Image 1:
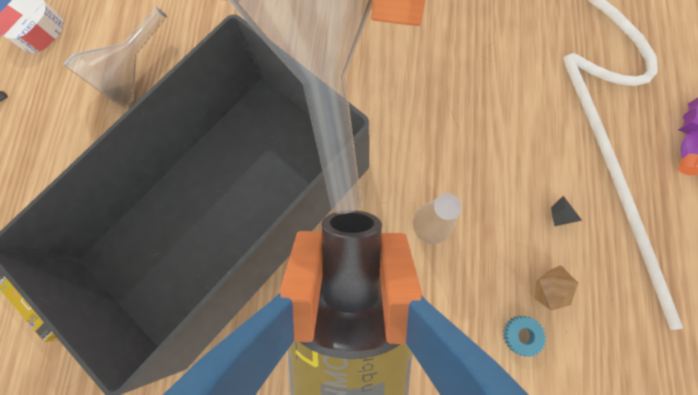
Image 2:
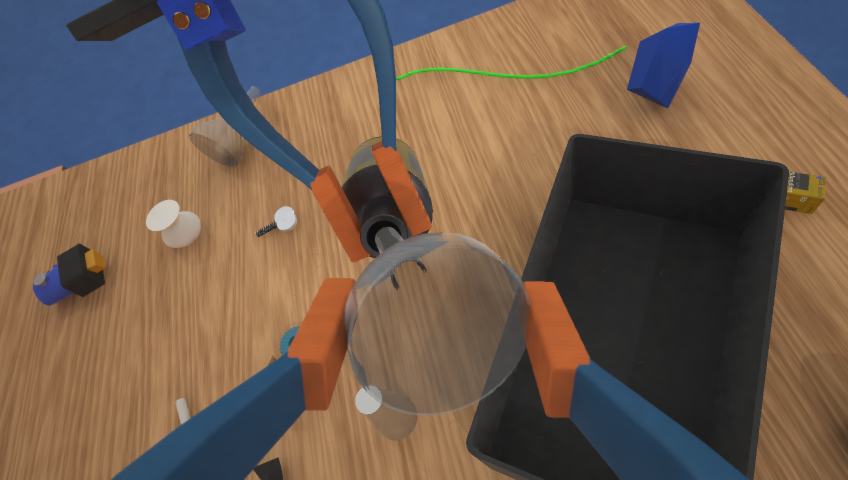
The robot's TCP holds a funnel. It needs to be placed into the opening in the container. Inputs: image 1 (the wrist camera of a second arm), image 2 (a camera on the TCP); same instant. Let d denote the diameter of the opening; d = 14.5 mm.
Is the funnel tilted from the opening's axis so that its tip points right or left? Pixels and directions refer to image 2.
left
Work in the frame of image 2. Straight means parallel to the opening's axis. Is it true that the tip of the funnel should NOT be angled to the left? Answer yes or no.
yes
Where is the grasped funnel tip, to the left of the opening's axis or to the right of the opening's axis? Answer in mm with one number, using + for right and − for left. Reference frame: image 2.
1
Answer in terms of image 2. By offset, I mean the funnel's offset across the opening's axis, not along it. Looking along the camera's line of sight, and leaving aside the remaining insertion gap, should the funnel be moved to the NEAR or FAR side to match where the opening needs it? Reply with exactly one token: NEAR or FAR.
FAR
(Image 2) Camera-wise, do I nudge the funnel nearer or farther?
farther
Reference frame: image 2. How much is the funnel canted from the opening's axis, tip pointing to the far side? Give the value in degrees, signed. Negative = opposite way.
2
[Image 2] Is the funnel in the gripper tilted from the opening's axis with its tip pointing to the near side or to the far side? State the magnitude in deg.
far side, 2°
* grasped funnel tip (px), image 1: [346, 207]
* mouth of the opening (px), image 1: [351, 222]
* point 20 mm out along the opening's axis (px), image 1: [352, 163]
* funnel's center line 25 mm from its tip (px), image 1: [332, 129]
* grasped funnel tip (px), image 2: [387, 238]
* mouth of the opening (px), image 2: [384, 237]
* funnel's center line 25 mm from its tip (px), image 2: [400, 260]
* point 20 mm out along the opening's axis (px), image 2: [383, 255]
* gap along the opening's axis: 6 mm
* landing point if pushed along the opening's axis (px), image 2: [387, 233]
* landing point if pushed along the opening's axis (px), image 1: [346, 223]
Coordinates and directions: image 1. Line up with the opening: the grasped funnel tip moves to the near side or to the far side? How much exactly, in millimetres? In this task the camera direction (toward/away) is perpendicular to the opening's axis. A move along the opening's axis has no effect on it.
far side, 1 mm
